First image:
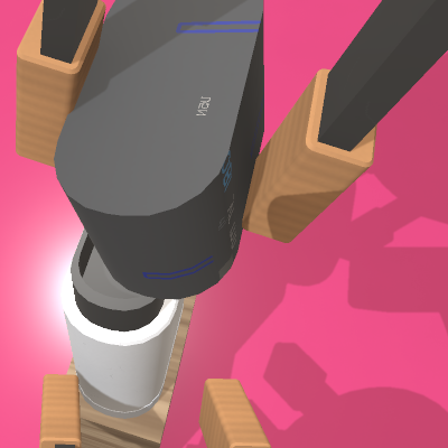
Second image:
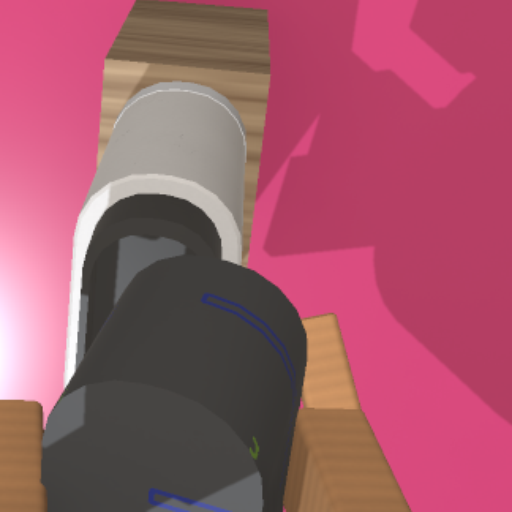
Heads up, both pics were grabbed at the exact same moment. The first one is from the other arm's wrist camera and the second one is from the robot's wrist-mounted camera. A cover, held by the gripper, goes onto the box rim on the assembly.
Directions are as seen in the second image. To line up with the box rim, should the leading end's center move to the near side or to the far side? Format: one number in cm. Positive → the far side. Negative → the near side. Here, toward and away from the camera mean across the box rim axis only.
+0.12

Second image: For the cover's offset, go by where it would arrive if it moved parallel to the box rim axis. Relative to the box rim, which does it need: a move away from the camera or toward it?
away

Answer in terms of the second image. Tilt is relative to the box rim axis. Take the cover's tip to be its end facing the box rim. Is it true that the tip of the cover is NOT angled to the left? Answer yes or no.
yes

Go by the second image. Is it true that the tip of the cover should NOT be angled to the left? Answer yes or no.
no

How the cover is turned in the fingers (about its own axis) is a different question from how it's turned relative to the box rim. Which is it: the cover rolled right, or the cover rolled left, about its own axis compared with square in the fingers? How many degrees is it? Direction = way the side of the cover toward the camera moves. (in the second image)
left, 1°

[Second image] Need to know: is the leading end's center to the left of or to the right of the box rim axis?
right

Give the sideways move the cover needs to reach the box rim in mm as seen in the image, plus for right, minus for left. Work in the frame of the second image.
-9.9 mm

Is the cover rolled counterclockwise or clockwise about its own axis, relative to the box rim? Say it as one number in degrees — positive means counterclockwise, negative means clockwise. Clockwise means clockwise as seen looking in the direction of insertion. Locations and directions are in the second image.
-1

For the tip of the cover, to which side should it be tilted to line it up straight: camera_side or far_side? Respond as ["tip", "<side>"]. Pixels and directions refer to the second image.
["tip", "far_side"]

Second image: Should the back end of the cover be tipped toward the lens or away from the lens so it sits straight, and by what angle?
Toward the lens, 8°
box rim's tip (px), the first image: x=134, y=220
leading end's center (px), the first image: x=184, y=182
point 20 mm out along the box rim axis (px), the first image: x=136, y=164
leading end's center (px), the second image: x=201, y=413
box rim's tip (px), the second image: x=143, y=354
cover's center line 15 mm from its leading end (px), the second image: x=174, y=478
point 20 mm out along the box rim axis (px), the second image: x=130, y=420
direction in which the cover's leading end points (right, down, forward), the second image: [0.39, -0.38, 0.84]
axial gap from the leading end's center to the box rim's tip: 1.64 cm
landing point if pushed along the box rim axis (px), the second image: x=206, y=359
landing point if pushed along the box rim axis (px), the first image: x=177, y=227

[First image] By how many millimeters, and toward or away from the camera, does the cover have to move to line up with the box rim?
0.9 mm away from the camera.

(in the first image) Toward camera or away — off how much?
0.9 mm toward the camera.
